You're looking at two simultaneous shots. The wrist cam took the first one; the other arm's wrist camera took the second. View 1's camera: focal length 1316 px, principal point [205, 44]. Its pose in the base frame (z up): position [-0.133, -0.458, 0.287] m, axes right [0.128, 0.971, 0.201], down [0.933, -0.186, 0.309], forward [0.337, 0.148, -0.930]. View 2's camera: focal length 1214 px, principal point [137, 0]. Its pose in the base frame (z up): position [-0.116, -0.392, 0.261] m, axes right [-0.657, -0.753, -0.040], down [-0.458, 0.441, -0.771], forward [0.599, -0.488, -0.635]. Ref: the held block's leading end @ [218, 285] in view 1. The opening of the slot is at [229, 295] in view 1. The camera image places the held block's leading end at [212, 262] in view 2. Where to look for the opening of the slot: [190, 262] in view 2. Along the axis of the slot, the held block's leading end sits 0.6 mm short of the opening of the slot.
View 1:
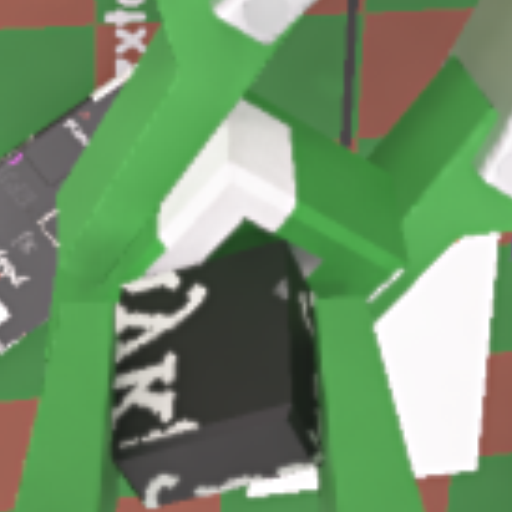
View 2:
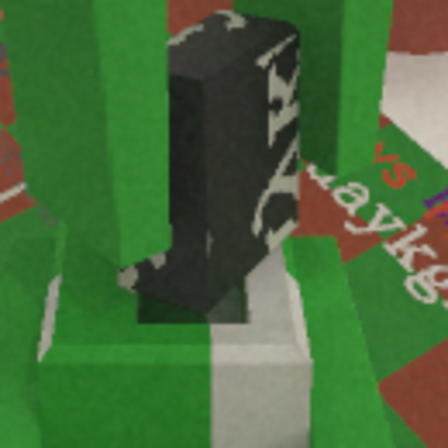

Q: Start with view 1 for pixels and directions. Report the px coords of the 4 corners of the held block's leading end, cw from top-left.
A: [132, 282], [279, 240], [304, 288], [161, 328]
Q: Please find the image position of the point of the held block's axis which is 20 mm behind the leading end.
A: [216, 447]
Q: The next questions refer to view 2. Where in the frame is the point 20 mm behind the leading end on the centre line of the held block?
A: [211, 62]
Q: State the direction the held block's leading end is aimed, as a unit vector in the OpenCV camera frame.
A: [0.02, 0.95, 0.32]
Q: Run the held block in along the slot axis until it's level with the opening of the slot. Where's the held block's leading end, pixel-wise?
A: [212, 267]
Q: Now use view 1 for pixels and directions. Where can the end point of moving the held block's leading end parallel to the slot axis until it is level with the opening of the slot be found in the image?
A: [218, 282]
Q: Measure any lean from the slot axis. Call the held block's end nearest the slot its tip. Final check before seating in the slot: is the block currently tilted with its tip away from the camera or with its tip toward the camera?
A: It is tilted with its tip 2.3° toward the camera.
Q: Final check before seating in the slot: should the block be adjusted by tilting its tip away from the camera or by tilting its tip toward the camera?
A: It should be adjusted by tilting its tip 2.3° away from the camera.
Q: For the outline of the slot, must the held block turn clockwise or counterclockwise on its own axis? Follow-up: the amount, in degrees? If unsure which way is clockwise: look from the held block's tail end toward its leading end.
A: Counterclockwise, 31.5°
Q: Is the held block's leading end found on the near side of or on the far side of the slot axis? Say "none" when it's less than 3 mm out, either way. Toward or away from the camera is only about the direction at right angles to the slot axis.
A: none
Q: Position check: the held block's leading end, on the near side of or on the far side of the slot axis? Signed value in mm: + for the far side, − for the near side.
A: -1.9
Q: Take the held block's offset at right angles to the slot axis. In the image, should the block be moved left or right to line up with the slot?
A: Right
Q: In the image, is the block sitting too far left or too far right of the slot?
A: Left
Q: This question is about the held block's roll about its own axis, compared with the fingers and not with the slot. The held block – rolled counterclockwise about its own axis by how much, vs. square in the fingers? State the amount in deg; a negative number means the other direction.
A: 21.7
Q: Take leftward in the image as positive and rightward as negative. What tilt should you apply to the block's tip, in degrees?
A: 1.5°
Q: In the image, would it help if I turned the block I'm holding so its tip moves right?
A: No
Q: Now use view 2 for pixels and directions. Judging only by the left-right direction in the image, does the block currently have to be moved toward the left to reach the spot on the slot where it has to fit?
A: Yes
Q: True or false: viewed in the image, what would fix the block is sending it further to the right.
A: False
